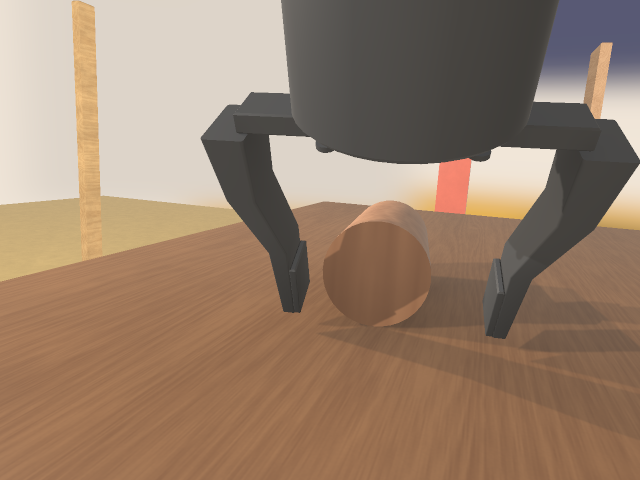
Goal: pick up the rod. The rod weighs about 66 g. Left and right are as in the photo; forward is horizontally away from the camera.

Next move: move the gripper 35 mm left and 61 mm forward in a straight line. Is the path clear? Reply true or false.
false
